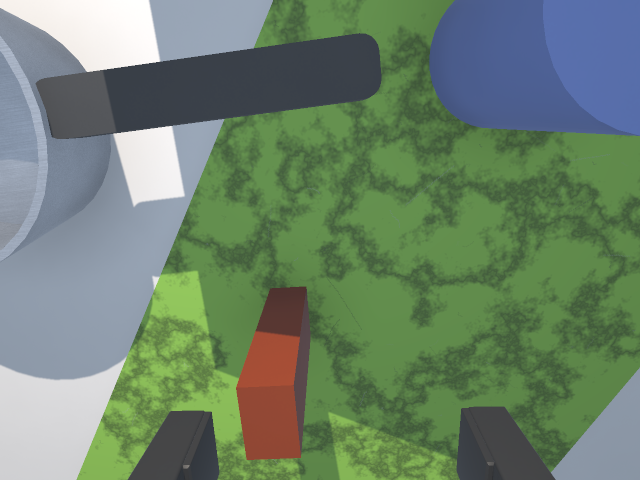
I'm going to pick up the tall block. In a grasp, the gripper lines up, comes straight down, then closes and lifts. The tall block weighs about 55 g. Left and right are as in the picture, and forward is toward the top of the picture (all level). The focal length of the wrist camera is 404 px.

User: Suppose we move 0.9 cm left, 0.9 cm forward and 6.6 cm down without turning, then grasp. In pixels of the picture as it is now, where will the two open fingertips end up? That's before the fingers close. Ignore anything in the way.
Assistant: [235, 305] and [391, 301]

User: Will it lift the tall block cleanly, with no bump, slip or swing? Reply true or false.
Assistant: false

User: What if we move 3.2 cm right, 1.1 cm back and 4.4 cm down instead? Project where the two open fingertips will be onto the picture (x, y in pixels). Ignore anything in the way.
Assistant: [330, 379] and [503, 376]
